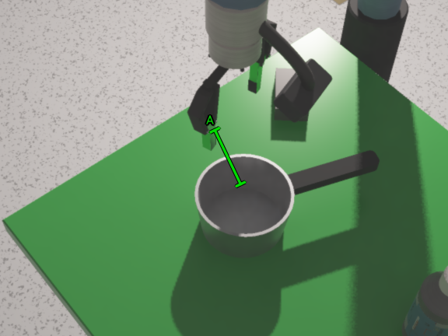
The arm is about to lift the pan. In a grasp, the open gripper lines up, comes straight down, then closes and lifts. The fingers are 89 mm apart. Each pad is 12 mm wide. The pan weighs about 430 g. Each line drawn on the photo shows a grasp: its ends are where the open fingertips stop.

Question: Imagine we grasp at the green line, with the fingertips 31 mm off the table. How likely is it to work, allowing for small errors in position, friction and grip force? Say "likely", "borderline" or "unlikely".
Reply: likely
